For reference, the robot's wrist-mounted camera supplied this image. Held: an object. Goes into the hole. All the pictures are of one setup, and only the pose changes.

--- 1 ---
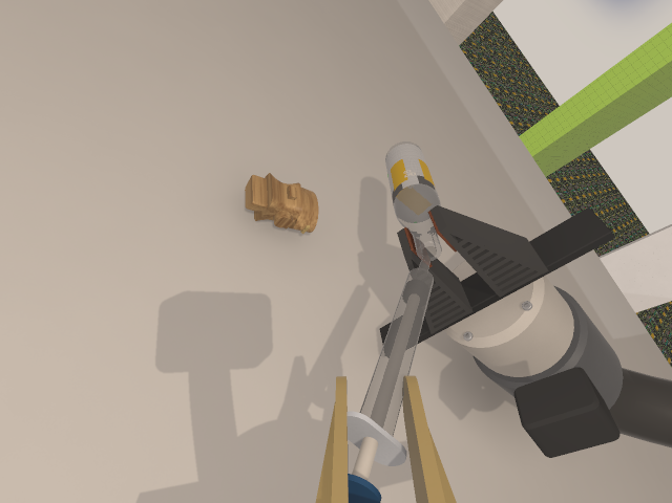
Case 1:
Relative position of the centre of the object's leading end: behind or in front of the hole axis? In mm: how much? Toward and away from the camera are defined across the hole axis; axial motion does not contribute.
Behind, 2.6 mm

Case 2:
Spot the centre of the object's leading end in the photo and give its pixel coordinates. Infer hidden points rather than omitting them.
(426, 258)

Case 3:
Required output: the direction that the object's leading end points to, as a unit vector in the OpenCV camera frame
[0.34, -0.53, 0.78]

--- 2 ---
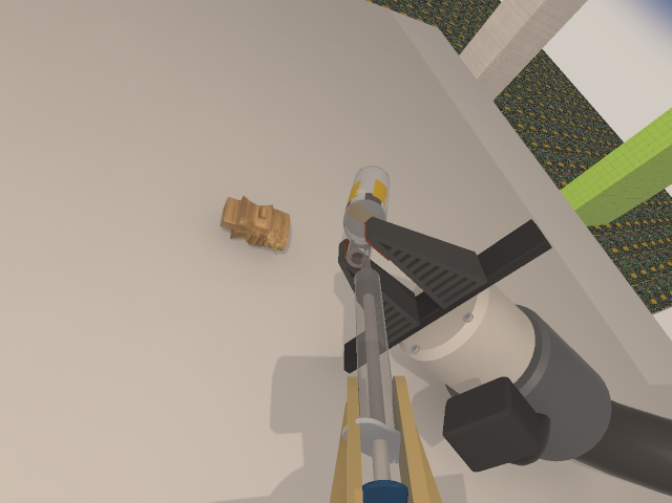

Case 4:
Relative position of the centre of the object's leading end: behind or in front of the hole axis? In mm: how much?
In front, 1.8 mm

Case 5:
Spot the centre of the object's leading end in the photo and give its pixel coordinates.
(365, 258)

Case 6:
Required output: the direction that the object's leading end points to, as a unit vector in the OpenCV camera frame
[0.02, -0.53, 0.85]

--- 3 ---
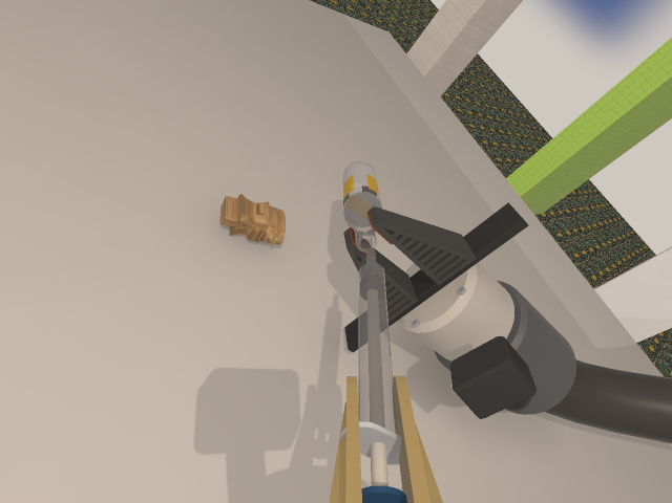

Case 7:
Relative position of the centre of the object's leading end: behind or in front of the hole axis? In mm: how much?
In front, 10.9 mm

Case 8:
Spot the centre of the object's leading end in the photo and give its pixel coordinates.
(370, 251)

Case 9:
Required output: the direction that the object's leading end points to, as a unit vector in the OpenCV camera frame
[0.05, -0.57, 0.82]

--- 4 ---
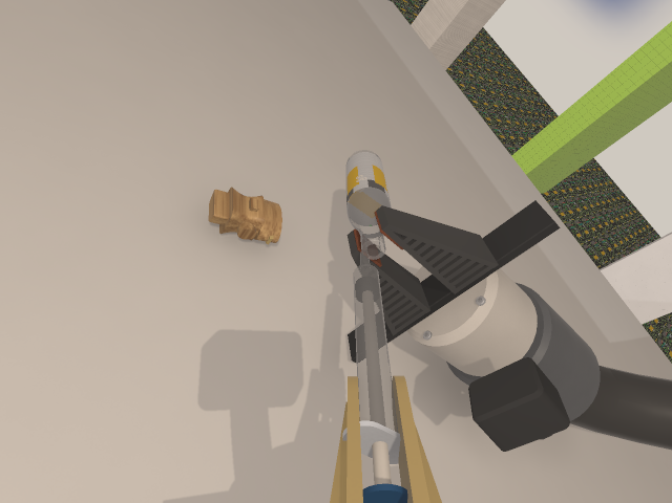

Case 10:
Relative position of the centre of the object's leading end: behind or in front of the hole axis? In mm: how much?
Behind, 1.5 mm

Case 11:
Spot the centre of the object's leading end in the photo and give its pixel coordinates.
(364, 254)

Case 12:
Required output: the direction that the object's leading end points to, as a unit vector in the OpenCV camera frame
[0.01, -0.56, 0.83]

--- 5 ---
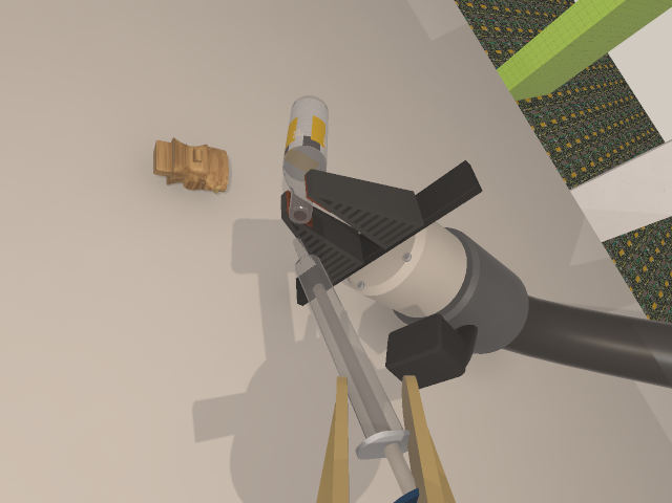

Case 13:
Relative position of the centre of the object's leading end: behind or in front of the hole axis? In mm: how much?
In front, 4.6 mm

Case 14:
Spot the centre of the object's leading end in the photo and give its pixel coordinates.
(296, 241)

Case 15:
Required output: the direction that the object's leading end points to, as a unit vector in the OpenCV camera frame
[-0.35, -0.64, 0.69]

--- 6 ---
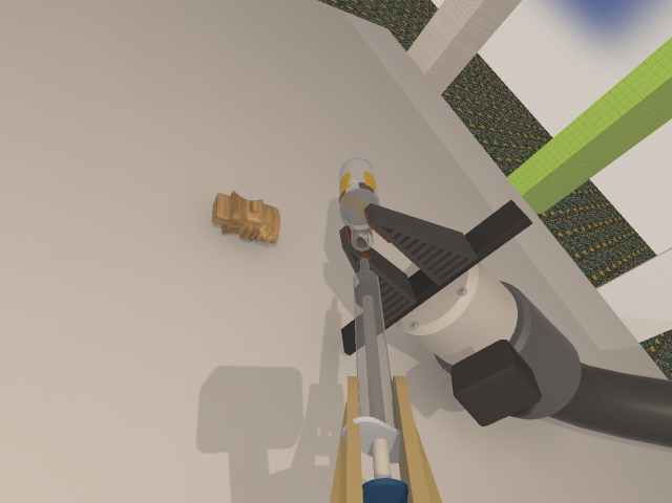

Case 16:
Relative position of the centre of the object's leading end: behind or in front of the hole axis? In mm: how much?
0.0 mm

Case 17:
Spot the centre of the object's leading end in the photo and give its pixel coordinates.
(364, 261)

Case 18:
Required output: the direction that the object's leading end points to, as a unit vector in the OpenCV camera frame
[0.01, -0.51, 0.86]

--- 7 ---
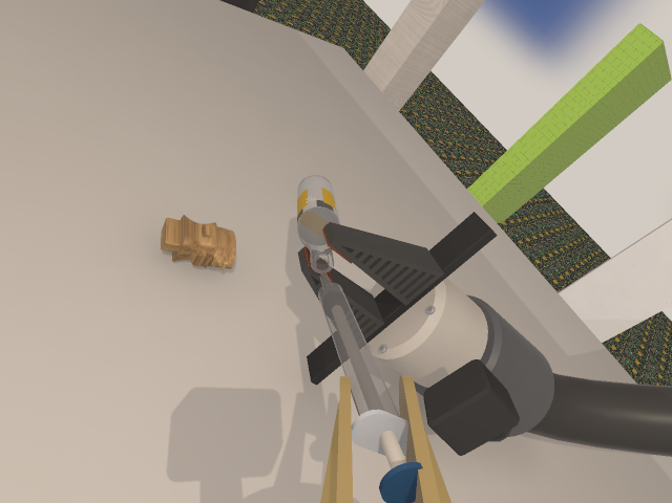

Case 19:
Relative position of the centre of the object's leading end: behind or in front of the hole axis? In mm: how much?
Behind, 5.6 mm

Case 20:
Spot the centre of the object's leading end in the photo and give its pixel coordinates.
(323, 276)

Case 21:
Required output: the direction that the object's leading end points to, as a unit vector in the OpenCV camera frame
[-0.21, -0.41, 0.89]

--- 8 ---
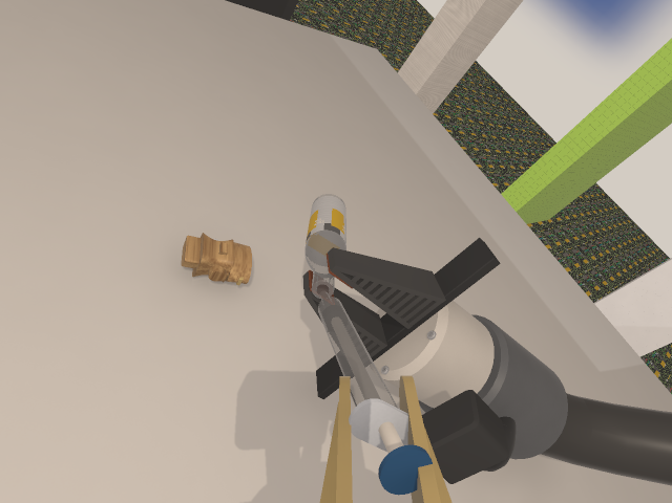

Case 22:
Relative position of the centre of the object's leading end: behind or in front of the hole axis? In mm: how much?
In front, 0.4 mm

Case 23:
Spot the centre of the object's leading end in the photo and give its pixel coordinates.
(323, 294)

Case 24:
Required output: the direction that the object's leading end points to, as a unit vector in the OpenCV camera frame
[-0.21, -0.29, 0.93]
